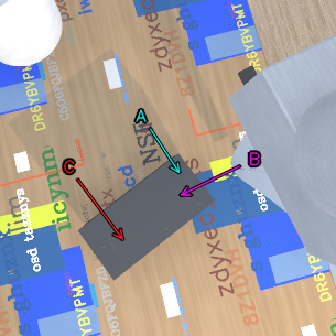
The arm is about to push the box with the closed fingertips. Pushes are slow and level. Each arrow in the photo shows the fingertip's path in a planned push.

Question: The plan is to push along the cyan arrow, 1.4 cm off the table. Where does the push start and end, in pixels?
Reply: From [150, 128] to [178, 172]

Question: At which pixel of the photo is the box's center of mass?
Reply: [146, 212]

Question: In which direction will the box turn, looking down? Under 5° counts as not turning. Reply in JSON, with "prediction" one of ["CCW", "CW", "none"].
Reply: {"prediction": "CW"}
